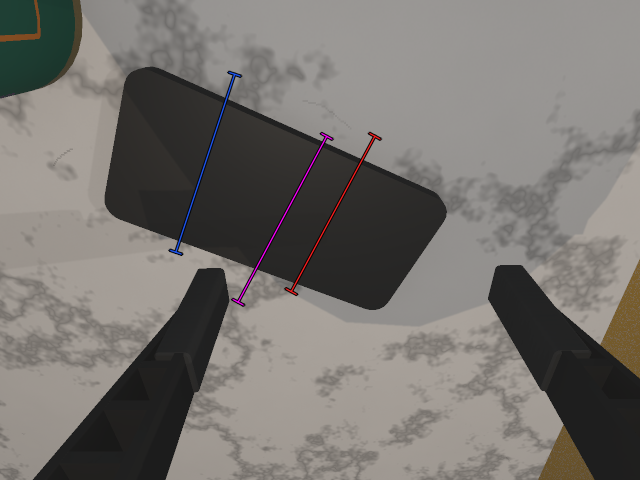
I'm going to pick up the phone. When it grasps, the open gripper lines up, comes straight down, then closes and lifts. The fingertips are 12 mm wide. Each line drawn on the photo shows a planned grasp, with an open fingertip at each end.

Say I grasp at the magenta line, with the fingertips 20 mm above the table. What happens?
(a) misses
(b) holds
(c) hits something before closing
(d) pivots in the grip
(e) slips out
a
